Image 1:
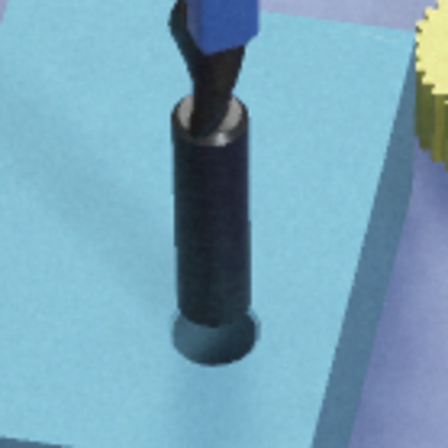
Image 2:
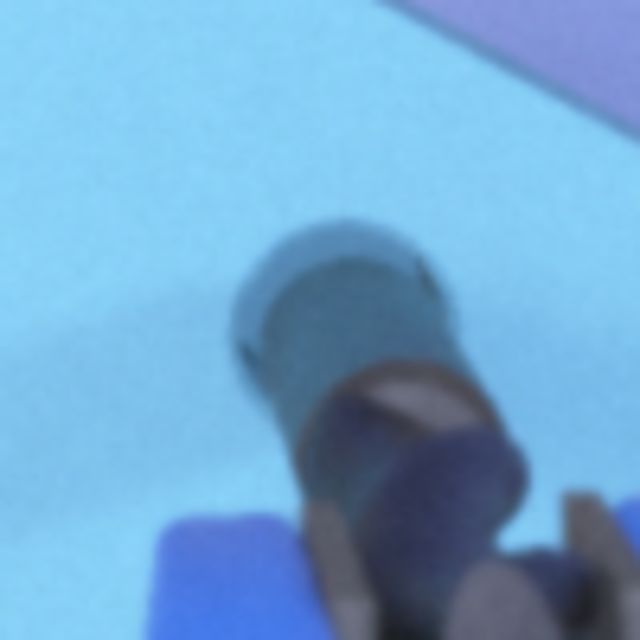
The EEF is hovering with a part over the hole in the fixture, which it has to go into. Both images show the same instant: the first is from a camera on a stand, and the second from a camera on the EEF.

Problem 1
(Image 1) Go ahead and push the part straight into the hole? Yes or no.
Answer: Yes. It's lined up and straight, so slide it straight in.
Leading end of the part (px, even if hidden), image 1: x=214, y=304
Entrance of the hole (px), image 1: x=214, y=330
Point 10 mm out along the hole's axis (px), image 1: x=212, y=274
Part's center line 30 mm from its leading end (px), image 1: x=210, y=128
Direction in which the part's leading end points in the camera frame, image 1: [0.03, 0.62, 0.79]
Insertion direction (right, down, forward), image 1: [0.03, 0.62, 0.79]
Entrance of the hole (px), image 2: x=345, y=334
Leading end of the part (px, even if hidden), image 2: x=350, y=347
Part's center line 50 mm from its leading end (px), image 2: x=445, y=556
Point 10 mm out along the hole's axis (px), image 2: x=360, y=367
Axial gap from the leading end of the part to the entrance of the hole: 5 mm
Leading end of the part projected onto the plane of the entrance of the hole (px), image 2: x=344, y=332
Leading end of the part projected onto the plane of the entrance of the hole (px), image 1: x=214, y=329
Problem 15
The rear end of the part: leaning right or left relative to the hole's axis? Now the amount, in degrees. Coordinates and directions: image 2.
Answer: 0 deg
